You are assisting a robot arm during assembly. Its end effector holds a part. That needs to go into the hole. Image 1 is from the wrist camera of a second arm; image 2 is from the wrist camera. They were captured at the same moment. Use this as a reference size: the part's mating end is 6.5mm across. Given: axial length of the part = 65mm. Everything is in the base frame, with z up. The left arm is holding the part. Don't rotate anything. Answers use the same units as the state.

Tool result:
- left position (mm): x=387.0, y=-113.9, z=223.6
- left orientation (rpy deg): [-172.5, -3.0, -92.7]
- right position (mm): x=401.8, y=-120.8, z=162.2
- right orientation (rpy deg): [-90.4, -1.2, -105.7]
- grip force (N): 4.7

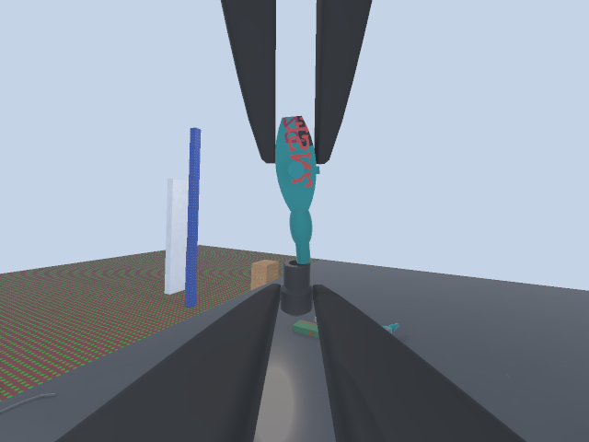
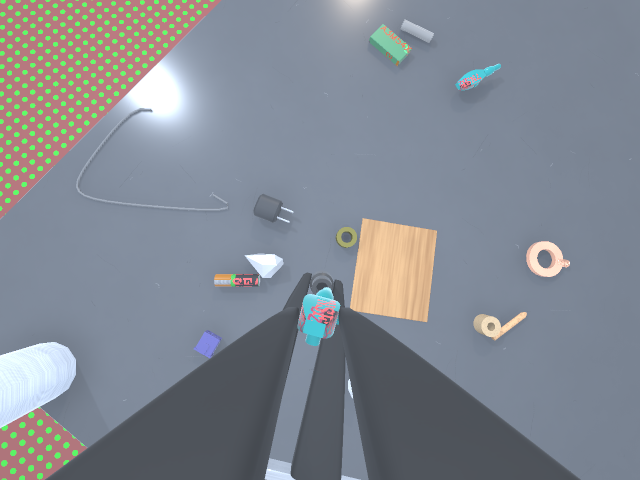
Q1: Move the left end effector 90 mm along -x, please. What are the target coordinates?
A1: x=297.0, y=-113.9, z=223.6
